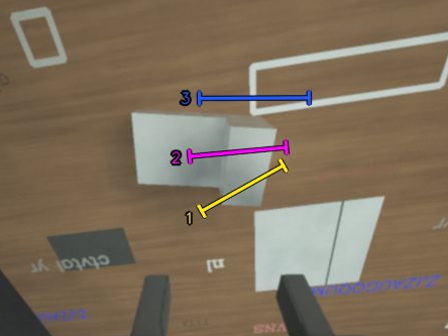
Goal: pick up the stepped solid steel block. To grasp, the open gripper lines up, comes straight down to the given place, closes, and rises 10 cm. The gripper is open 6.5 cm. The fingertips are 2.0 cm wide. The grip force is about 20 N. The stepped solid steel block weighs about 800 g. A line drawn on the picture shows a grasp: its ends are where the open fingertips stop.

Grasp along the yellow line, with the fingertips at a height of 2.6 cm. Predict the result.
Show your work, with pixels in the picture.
Open fingertips: [201, 211] and [283, 165]
Way in: clear.
The fingers overlap it by 2.0 cm from their tips.
Width at the pads: 3.3 cm
Once gripped, the pads press on it about 20° from head-on.
Weight: about 800 g
Center of mass: [211, 154], 3.0 cm horizontally from the middle of where it's gripped
That's more twist than the pads can resist.
Answer: It swings in the fingers, since they grip too far from its center of mass.
